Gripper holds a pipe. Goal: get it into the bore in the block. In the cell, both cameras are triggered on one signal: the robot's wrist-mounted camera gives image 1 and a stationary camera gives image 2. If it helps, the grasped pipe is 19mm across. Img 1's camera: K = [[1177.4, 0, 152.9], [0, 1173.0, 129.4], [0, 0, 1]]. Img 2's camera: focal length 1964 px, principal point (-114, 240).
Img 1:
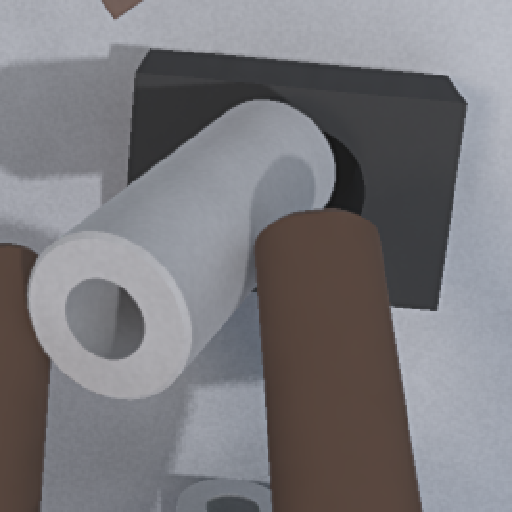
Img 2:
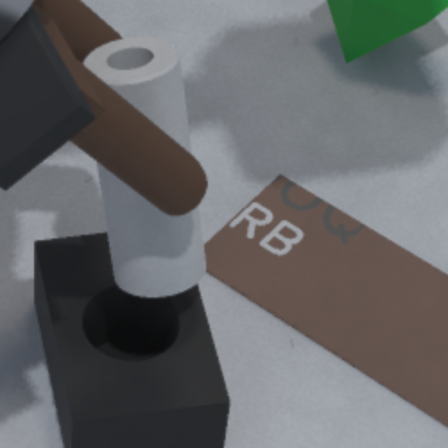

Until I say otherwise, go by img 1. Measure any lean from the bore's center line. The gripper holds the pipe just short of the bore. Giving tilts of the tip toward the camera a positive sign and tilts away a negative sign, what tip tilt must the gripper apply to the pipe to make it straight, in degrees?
-4°
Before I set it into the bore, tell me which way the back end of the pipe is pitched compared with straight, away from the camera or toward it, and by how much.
Away from the camera by 4°
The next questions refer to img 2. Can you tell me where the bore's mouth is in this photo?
(130, 322)
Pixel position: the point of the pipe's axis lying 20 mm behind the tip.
(148, 188)
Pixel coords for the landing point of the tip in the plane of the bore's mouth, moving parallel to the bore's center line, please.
(157, 301)
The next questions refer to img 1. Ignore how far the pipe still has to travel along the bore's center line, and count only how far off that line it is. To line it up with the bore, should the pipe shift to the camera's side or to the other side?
the other side
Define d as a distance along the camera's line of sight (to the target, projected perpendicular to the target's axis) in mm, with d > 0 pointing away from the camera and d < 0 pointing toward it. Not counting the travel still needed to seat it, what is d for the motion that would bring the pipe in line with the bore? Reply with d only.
7.0
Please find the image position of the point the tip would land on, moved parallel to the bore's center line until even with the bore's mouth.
(269, 147)
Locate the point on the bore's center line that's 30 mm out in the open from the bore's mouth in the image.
(299, 262)
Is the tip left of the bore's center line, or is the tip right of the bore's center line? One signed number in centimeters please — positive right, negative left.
-0.37
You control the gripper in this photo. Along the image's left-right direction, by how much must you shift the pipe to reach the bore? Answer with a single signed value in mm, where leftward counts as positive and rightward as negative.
-3.7 mm
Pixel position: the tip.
(268, 165)
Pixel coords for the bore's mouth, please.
(295, 192)
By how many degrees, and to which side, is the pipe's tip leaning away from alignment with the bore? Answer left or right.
19 degrees, right
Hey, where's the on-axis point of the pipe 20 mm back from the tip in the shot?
(214, 216)
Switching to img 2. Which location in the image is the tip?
(160, 271)
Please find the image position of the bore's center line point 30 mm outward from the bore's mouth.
(137, 229)
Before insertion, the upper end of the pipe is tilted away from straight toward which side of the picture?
Left
